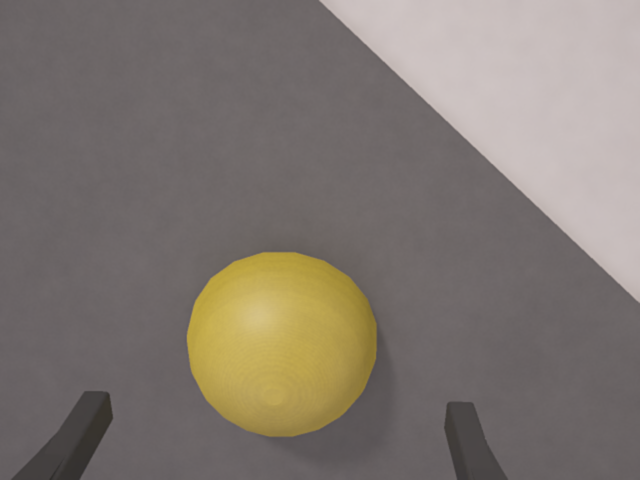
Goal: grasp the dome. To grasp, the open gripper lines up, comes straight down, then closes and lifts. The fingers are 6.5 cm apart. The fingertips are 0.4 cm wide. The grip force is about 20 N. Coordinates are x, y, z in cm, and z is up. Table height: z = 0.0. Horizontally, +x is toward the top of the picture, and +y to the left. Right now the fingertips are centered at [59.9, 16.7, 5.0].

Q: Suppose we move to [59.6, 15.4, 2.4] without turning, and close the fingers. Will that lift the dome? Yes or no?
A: No

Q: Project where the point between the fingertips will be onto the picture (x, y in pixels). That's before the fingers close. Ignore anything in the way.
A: [346, 348]

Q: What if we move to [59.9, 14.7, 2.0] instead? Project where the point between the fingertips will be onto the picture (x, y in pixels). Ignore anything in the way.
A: [373, 330]

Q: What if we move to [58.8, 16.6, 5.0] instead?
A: [284, 454]

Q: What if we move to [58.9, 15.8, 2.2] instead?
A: [326, 370]
